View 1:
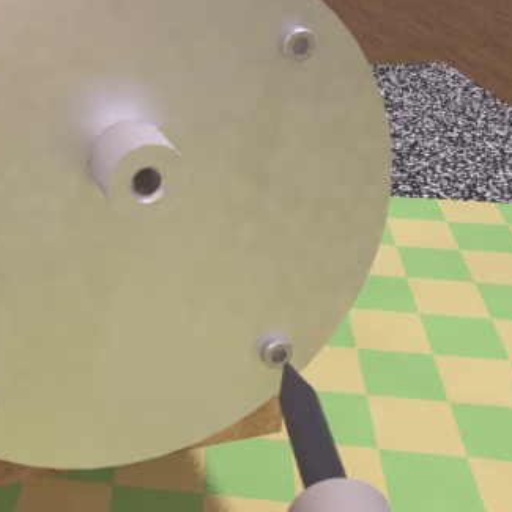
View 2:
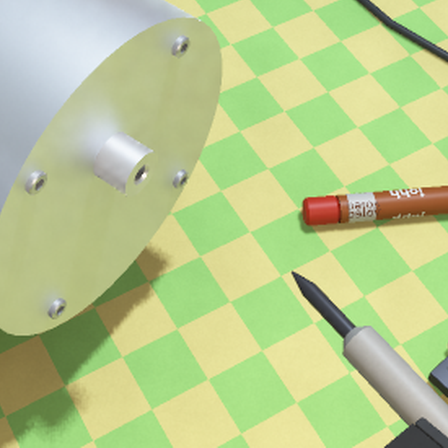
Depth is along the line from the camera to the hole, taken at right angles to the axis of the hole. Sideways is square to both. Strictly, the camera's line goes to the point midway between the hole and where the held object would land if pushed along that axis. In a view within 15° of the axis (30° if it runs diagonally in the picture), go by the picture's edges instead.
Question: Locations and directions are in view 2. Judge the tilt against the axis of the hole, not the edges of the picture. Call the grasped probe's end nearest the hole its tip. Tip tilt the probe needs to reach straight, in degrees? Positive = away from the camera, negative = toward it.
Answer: -7°

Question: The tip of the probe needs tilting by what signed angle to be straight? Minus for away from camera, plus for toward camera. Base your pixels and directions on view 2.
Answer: +7°

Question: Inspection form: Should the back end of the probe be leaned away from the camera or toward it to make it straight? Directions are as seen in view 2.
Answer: The back end should be leaned 7° away from the camera.

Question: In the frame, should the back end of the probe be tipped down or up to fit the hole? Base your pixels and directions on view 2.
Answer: up
